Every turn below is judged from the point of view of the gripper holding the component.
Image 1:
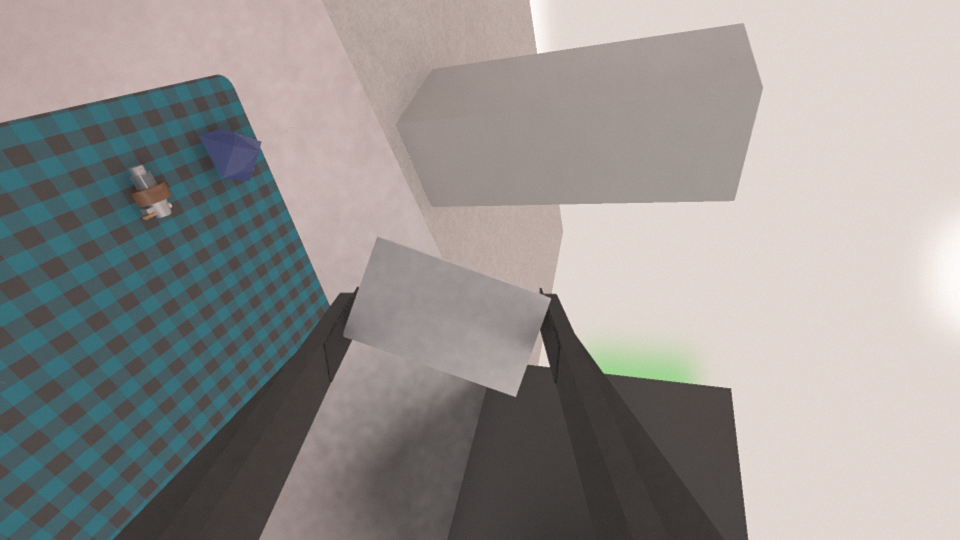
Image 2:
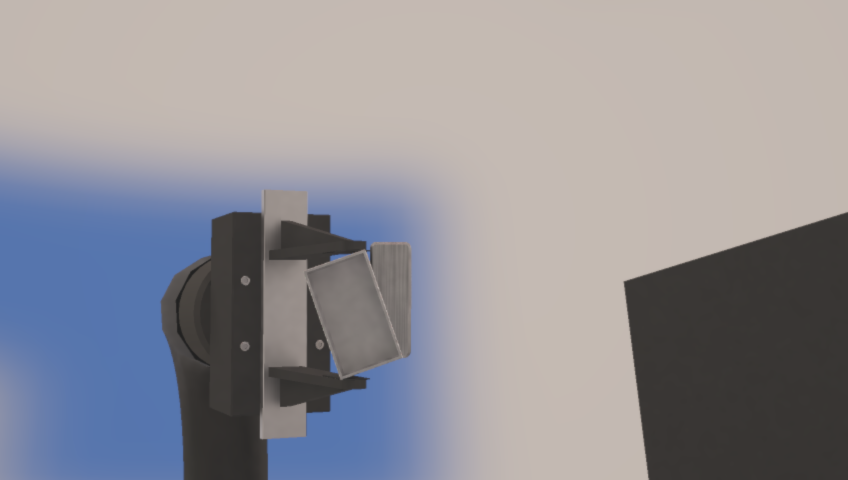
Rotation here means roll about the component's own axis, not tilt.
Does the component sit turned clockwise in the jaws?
yes
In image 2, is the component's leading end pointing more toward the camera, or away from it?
toward
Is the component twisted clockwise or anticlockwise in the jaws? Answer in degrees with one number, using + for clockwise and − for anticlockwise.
19
